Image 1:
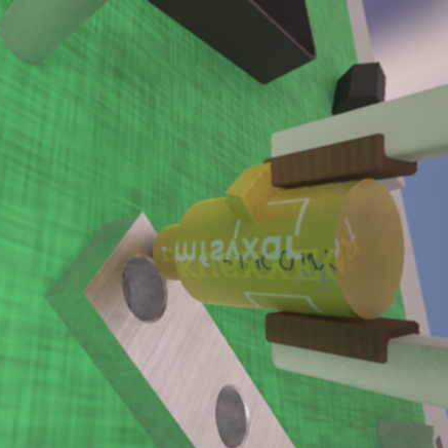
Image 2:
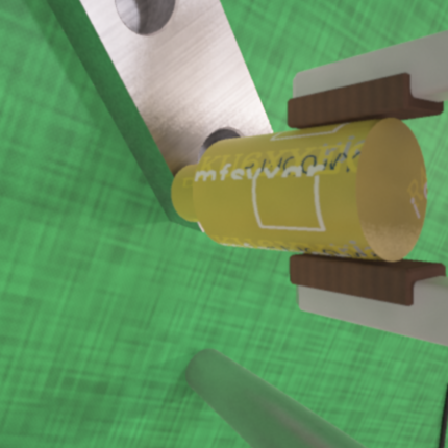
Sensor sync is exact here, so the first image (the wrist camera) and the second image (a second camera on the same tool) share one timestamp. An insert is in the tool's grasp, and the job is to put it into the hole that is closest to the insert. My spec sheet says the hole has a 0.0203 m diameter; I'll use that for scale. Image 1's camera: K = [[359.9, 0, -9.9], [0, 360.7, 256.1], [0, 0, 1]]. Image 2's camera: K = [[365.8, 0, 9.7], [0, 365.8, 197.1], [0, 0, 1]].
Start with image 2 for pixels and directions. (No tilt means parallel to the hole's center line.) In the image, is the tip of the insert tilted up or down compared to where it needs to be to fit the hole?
down

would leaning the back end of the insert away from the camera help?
no

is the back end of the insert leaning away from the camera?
yes

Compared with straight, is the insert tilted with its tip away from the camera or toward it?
It's tilted with its tip toward the camera.

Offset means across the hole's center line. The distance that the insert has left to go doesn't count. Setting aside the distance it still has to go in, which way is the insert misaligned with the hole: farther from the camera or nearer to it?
Nearer

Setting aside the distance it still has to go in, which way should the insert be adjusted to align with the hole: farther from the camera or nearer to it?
Farther

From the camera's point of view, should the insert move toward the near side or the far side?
Toward the far side.

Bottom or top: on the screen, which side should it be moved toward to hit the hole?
top
